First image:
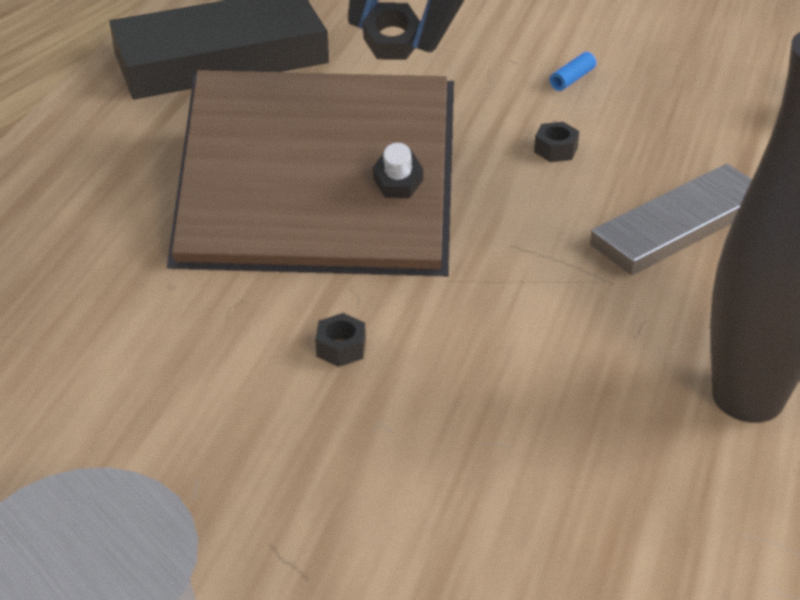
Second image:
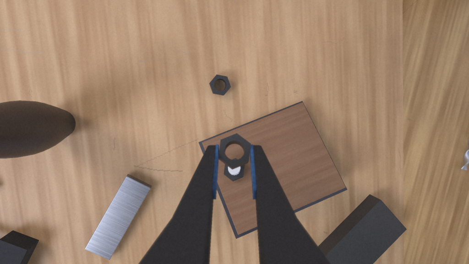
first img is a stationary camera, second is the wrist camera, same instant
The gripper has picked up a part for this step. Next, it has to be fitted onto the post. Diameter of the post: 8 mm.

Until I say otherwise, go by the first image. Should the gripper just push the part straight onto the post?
Yes. It's lined up and straight, so guide it straight on.
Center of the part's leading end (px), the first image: (392, 40)
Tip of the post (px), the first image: (397, 153)
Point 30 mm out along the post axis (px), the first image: (394, 90)
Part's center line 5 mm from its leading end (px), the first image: (392, 27)
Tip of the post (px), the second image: (234, 167)
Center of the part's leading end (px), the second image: (234, 153)
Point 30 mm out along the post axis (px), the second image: (234, 160)
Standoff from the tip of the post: 51.2 mm
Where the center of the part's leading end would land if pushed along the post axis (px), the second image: (234, 167)
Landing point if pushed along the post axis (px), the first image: (397, 153)
